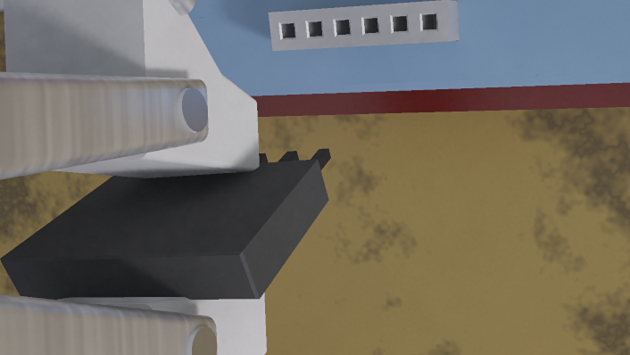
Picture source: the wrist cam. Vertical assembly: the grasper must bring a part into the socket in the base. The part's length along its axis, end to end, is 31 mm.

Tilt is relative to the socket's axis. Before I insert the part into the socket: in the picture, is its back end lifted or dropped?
Dropped
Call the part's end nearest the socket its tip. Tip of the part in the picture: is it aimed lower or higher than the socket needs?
higher
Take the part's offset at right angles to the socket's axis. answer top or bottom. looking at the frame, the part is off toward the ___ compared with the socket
bottom
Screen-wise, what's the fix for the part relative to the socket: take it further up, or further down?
Take it further up on the screen.
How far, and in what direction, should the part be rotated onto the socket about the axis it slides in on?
4 degrees clockwise
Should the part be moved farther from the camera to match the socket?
No
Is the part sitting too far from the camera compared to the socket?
Yes
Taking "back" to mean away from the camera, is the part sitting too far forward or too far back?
too far back
